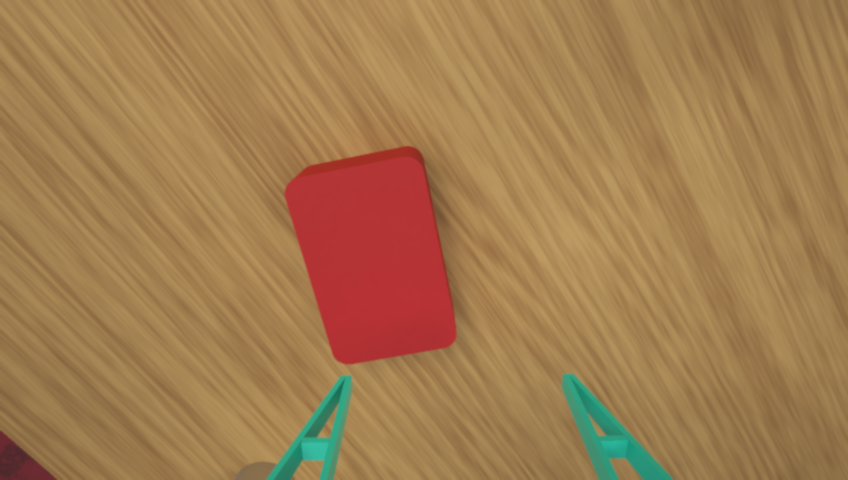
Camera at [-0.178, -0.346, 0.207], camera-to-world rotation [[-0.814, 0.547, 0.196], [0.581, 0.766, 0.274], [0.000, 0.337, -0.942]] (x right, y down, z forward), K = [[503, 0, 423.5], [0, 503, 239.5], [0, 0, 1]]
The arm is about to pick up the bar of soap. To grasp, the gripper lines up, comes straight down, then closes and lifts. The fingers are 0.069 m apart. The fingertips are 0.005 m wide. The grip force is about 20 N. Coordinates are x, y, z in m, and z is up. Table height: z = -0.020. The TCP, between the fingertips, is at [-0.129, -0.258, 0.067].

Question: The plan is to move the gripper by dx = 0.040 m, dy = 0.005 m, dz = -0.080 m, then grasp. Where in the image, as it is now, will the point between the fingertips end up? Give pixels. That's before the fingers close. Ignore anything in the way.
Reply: [386, 332]

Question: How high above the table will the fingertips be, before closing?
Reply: 0.008 m

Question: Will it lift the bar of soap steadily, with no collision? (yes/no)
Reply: no
